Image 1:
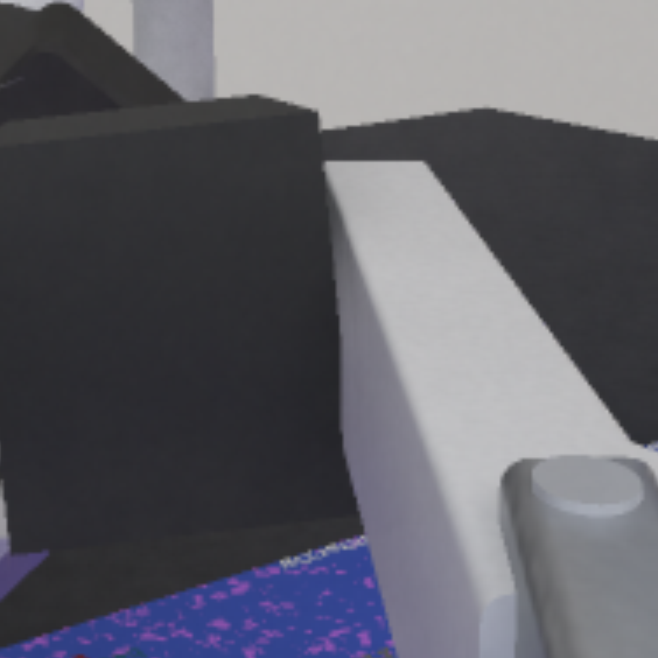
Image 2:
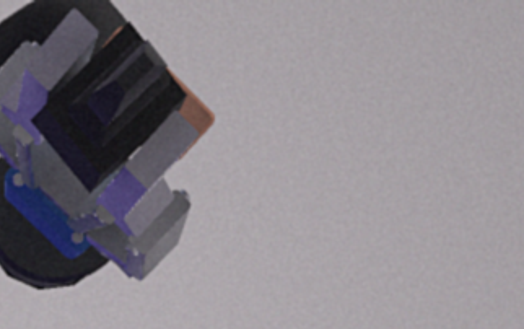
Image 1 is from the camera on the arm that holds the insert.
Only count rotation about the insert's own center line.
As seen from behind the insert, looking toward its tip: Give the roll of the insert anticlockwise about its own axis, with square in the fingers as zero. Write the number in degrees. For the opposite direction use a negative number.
5

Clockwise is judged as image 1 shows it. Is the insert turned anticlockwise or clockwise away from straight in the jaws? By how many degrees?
5° anticlockwise

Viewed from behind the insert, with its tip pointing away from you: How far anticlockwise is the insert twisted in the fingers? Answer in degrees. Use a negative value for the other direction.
5
